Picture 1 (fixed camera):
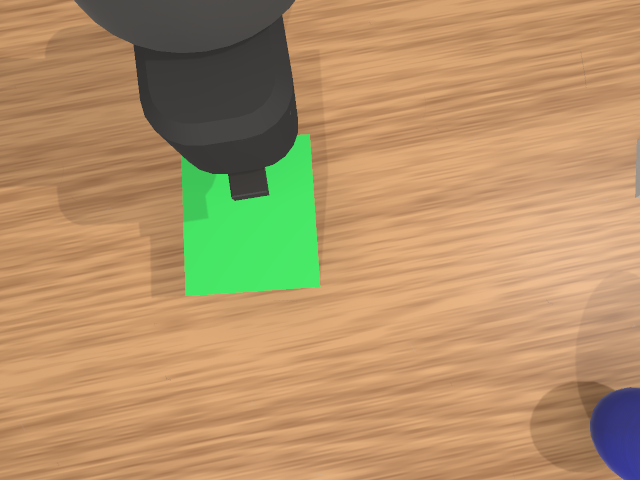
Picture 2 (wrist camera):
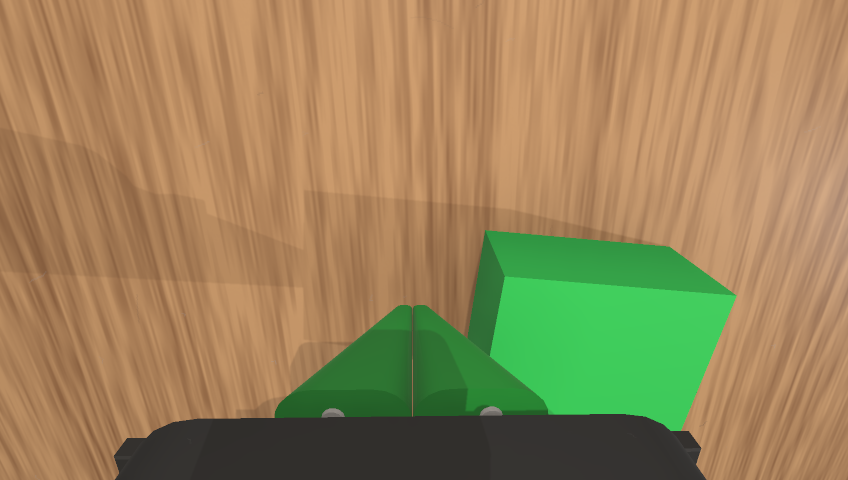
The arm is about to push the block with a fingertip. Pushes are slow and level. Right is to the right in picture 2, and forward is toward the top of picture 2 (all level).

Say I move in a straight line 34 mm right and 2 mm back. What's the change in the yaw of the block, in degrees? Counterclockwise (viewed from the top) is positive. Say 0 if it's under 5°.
0
